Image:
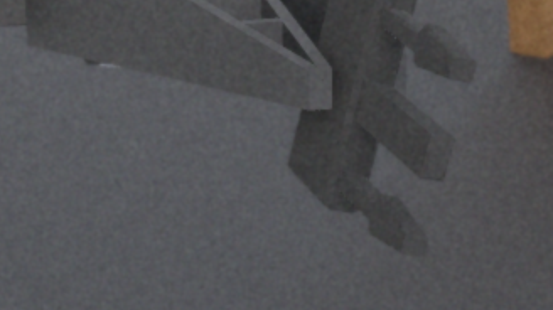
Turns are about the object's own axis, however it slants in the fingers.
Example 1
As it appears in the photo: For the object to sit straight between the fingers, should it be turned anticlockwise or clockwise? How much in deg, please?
14.9° anticlockwise
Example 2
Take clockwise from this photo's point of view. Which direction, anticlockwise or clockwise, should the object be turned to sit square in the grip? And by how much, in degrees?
14.9° anticlockwise
